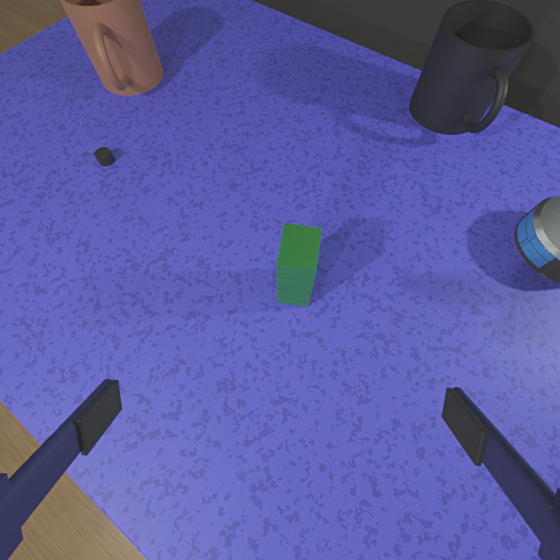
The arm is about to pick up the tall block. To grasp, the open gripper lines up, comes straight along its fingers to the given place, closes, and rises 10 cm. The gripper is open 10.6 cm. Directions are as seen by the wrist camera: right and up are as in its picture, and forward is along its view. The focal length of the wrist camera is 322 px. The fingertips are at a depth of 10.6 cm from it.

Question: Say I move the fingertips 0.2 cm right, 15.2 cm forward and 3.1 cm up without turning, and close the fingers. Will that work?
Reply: No.

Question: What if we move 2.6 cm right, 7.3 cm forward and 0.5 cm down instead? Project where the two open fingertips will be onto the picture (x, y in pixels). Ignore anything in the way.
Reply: (231, 357) and (422, 361)

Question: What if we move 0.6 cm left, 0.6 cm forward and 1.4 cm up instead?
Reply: (114, 349) and (417, 355)

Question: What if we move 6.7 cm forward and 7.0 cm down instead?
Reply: (182, 479) and (379, 484)
